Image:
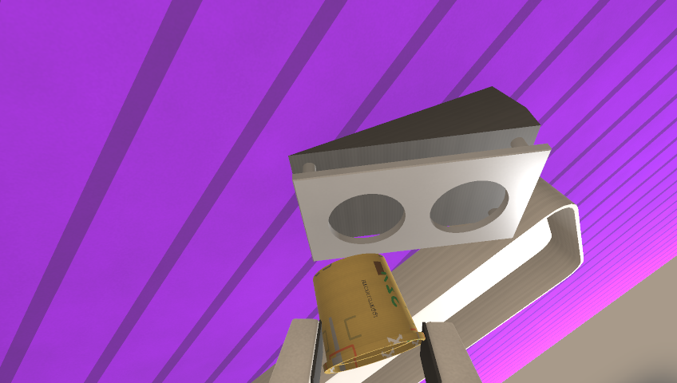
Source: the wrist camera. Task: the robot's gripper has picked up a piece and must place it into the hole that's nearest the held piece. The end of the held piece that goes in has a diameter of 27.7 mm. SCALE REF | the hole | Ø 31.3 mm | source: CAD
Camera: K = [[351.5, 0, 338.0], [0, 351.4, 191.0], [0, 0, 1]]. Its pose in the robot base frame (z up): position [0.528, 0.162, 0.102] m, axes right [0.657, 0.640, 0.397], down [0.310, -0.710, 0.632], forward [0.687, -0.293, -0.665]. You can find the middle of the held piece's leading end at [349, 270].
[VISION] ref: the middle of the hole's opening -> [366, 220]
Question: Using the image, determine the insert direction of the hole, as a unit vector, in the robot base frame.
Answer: [0.21, 0.25, -0.95]
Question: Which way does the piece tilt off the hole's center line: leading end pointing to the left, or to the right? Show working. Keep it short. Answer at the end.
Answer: Leading end at [349, 270]
30 mm back along its center line: [375, 356]
If it were straight, that would be at [358, 354]
The difference has a component of 16.1 px to the right
At about 3.15 px/mm, that's 16.1 / 3.15 = 5.1 mm
Its rear end leans asin(5.1 / 30) = 10° that way, so its leading end points to the left
Final answer: Left
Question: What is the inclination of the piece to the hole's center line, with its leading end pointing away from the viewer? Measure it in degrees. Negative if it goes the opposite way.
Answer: -13
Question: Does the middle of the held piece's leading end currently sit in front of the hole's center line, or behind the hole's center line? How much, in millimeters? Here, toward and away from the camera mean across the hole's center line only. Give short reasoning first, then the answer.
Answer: Leading end at [349, 270], hole at [366, 220]
Gap along the axis ≈ 19.9 mm
Pushed straight in, it lands at [344, 228]
Its miss has a component of 4.5 px away from the viewer
Scale that way ≈ 1.55 px/mm
Offset = 4.5 / 1.55 = 2.9 mm
Final answer: Behind, 2.9 mm
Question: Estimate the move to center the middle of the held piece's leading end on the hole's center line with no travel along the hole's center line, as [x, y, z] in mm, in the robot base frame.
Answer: [3.2, 8.8, 3.0]
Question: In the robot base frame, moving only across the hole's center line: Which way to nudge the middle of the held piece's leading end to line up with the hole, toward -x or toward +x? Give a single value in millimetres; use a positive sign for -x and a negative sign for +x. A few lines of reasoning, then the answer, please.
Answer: Move to the right ≈ 9.4 mm, along [0.58, 0.74, 0.33]
Move away from the viewer ≈ -2.9 mm, along [0.79, -0.62, 0.01]
x: 9.4 × 0.58 + -2.9 × 0.79 = 3.2 mm
Final answer: -3.2
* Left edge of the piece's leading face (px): [313, 281]
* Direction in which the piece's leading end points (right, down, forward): [-0.27, -0.81, 0.52]
